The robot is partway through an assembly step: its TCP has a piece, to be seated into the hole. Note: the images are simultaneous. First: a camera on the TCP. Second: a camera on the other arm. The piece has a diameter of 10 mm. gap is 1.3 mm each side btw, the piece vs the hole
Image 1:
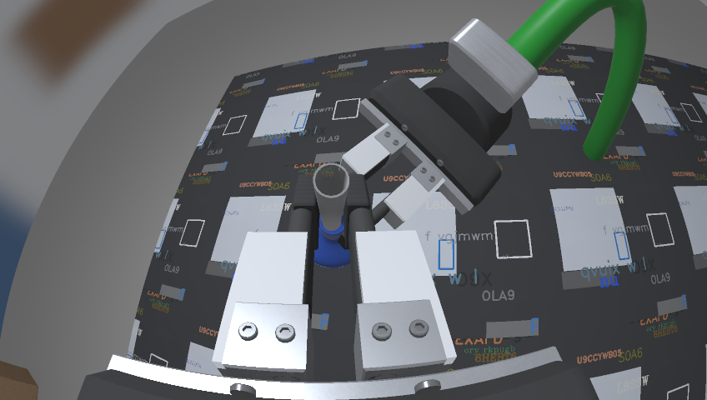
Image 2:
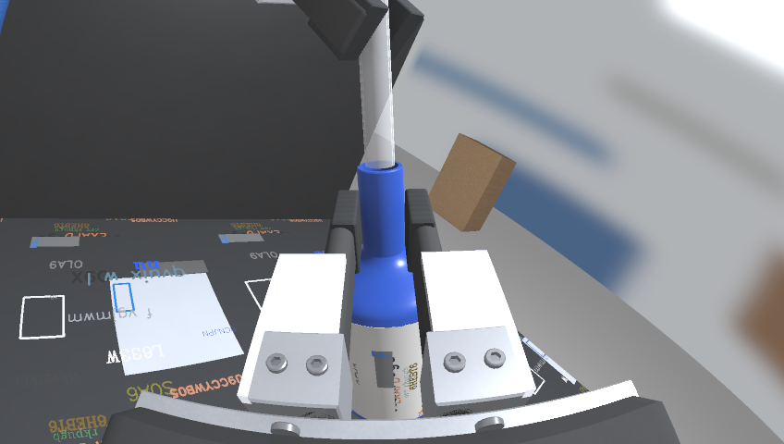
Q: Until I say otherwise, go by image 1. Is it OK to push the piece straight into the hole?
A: Yes. It's lined up and straight, so guide it straight in.
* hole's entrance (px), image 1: (333, 220)
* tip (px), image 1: (331, 221)
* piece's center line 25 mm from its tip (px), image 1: (331, 214)
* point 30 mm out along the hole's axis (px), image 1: (333, 211)
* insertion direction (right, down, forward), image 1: [-0.06, 0.22, 0.97]
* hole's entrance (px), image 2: (379, 165)
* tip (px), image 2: (380, 164)
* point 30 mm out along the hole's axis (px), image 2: (375, 75)
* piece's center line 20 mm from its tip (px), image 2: (377, 105)
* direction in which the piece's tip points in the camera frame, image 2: [0.04, 0.91, 0.41]
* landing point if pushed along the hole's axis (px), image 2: (380, 165)
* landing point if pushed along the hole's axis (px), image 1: (331, 221)
